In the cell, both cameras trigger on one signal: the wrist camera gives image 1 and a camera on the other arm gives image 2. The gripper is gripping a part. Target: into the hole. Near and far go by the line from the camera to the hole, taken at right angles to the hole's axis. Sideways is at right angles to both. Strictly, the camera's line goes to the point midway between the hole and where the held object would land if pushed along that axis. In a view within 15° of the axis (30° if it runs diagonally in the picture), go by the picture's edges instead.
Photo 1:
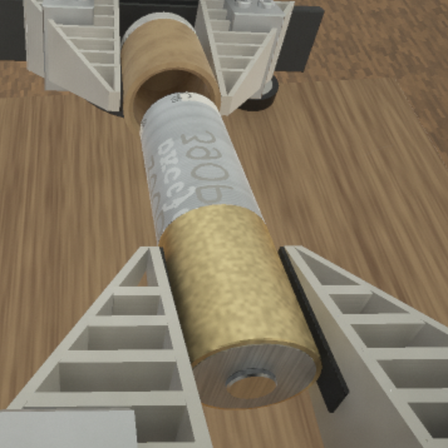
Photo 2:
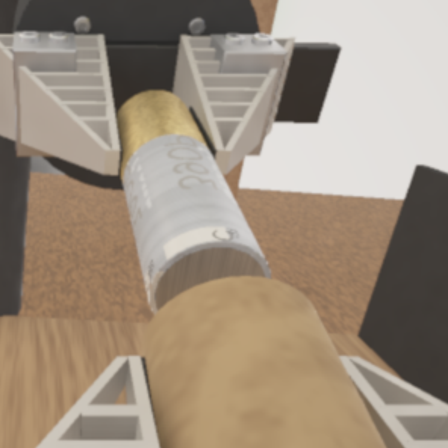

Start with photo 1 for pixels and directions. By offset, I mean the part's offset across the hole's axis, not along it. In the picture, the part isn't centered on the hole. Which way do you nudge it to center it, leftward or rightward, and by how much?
Leftward, 0.9 mm

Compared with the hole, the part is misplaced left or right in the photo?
Right

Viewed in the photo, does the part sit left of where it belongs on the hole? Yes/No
No
